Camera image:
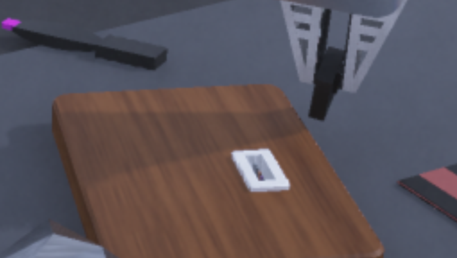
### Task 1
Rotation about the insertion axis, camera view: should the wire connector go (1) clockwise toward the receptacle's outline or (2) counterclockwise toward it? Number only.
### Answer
2
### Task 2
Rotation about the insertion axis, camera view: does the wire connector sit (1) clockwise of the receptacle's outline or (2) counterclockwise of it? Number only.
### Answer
1
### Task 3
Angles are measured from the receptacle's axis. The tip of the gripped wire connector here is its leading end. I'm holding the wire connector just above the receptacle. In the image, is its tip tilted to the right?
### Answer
No
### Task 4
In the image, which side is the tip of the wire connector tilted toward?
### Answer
Left
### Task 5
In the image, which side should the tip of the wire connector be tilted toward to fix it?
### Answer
Right
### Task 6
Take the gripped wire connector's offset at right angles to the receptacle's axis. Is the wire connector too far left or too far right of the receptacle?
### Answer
right
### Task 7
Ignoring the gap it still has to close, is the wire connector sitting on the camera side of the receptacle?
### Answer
No
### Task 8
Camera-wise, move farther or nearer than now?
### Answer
Nearer
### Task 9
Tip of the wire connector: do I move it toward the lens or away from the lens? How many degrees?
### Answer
Toward the lens, 16°
